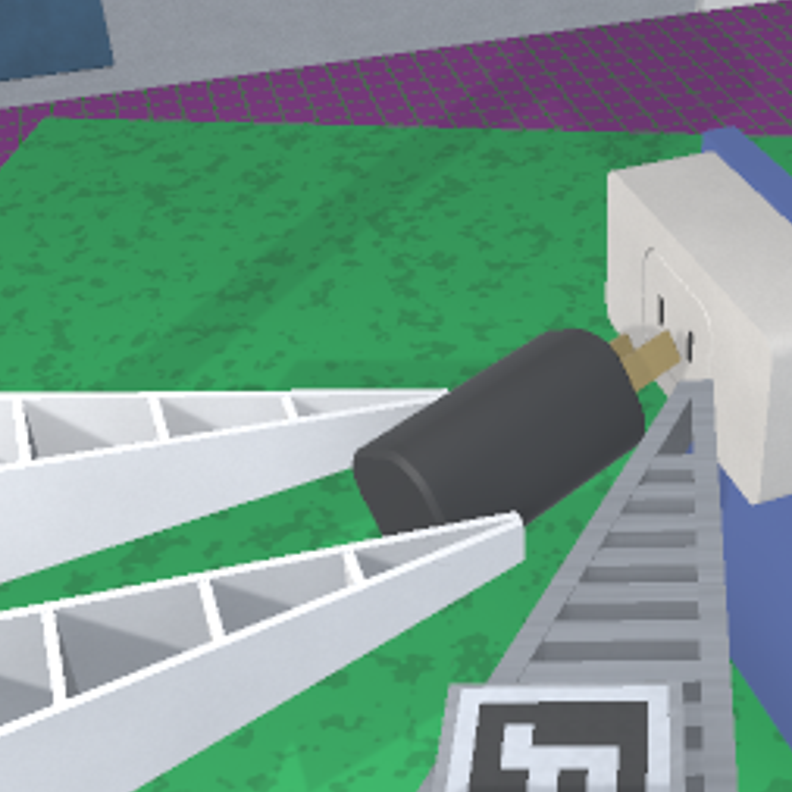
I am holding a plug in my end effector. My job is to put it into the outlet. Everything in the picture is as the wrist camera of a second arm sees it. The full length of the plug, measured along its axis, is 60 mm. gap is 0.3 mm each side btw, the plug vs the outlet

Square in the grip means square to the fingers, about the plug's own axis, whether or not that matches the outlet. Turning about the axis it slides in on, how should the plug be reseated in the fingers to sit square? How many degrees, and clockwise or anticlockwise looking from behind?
28 degrees clockwise
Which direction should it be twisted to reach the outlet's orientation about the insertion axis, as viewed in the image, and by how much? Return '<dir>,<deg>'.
clockwise,29
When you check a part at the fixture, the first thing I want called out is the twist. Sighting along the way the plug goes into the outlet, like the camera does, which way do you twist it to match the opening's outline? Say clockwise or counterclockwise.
clockwise
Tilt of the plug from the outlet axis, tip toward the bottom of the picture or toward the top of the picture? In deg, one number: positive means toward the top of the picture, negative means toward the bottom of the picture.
+17
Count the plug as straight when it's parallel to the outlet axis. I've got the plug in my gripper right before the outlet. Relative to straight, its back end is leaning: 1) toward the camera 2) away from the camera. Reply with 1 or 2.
1
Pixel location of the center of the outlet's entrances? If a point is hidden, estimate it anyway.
x=675, y=328
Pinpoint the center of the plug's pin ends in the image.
x=652, y=346
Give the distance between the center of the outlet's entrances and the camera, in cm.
26.8 cm
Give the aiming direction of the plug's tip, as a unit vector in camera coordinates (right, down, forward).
[0.72, -0.47, 0.51]
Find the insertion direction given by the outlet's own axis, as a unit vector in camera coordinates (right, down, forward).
[0.93, -0.23, 0.30]
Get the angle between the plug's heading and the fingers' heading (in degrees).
22 degrees
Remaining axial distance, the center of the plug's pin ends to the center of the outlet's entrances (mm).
5.6 mm
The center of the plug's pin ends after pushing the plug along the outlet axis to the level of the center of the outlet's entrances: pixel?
x=680, y=339
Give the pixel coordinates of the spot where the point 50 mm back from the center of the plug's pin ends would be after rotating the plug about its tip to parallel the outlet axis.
x=396, y=408
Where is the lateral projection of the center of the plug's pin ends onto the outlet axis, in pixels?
x=648, y=335
